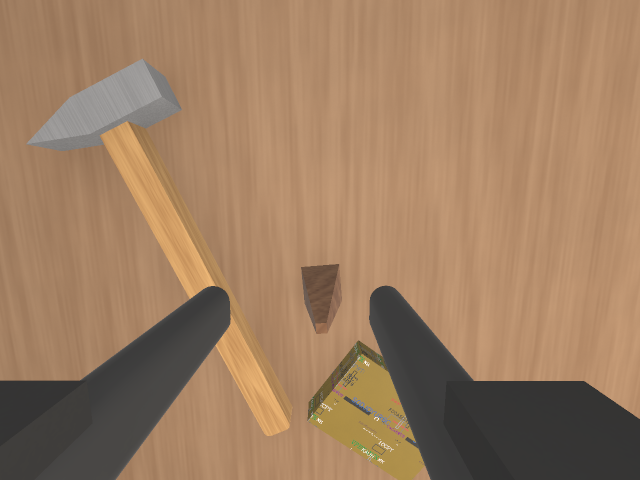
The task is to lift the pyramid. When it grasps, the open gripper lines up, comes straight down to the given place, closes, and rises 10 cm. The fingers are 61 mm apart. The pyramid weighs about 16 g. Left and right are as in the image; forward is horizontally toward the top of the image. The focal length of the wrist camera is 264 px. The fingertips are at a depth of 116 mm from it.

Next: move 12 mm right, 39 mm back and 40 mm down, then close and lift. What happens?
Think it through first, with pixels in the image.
Open fingertips: (275, 343) and (375, 343)
Their height above the table: 51 mm
Way in: clear.
Between the pads: nothing. They close 3 mm to the side of it.
Answer: The fingers miss it, and close on air.

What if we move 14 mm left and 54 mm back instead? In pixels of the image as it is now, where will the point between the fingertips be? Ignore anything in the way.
(271, 418)

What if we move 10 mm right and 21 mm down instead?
(322, 293)

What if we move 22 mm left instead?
(249, 309)

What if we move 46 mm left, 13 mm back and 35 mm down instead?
(226, 306)

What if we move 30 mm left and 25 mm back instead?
(233, 362)

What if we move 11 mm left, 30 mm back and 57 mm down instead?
(291, 316)

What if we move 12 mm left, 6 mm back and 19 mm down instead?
(280, 306)

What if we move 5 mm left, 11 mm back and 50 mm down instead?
(298, 293)
